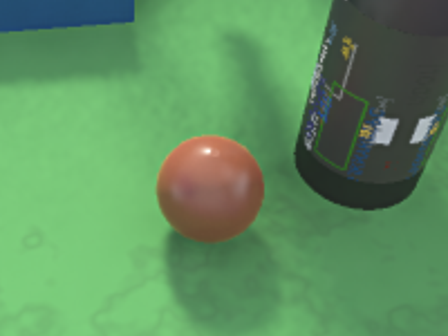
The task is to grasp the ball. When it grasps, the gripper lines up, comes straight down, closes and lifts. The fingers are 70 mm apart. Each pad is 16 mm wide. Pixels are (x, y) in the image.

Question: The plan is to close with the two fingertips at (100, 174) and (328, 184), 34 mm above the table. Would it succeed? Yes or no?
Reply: No
